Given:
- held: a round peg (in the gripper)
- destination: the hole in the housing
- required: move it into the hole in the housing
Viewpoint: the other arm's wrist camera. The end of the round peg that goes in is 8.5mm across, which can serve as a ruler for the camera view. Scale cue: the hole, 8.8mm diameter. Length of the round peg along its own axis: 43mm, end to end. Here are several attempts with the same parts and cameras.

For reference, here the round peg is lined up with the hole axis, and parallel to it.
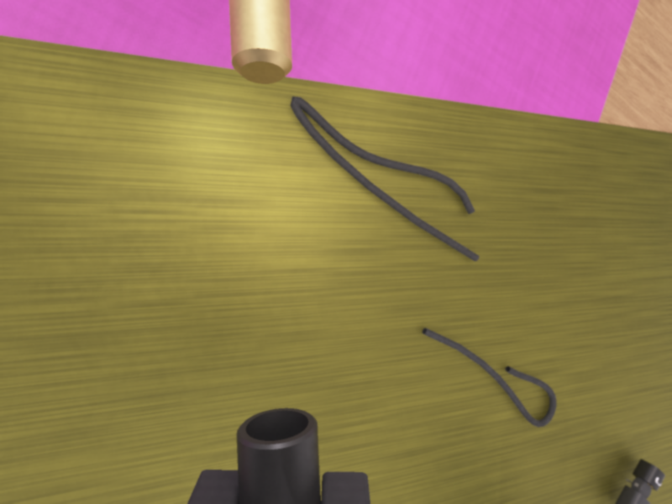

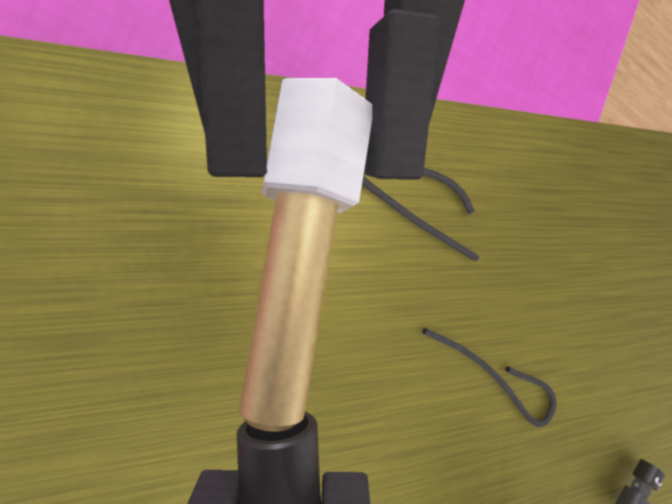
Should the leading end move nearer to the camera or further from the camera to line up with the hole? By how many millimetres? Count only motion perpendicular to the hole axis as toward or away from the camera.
Further, 4.5 mm
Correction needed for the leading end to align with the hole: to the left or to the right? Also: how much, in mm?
Right, 1.0 mm
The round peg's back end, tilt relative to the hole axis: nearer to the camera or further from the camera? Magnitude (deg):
Further, 2°

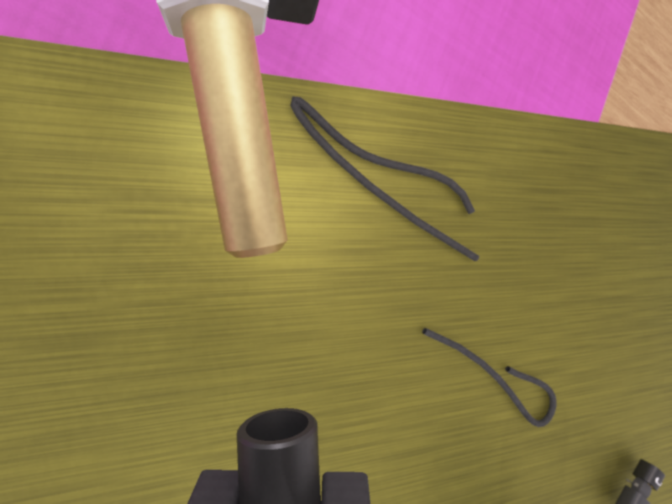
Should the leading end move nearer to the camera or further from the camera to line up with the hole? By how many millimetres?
Further, 1.8 mm
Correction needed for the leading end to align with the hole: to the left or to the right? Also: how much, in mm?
Right, 1.7 mm
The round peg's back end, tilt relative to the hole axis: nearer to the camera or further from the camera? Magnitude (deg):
Nearer, 8°
